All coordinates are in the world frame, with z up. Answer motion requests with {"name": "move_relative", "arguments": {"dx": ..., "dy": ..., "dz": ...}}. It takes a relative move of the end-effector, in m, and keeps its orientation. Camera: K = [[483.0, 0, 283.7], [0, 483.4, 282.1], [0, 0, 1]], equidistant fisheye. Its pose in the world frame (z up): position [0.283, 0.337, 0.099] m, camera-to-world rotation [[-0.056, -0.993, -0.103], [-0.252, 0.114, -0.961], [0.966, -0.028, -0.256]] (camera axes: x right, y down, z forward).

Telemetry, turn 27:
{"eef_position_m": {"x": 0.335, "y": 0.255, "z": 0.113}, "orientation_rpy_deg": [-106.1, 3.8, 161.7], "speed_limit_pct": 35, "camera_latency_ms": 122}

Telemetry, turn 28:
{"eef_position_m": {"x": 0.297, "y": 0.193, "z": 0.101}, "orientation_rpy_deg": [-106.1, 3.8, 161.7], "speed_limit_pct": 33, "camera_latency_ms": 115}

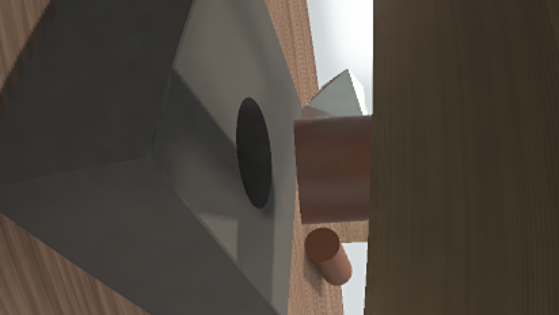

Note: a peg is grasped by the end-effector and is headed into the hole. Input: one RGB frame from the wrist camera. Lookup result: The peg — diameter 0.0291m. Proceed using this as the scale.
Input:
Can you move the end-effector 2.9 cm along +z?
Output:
{"name": "move_relative", "arguments": {"dx": 0.000, "dy": 0.000, "dz": 0.029}}
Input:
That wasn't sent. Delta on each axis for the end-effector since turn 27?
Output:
{"x": -0.038, "y": -0.062, "z": -0.012}
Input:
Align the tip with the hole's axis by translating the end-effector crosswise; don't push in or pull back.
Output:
{"name": "move_relative", "arguments": {"dx": 0.006, "dy": 0.005, "dz": 0.000}}
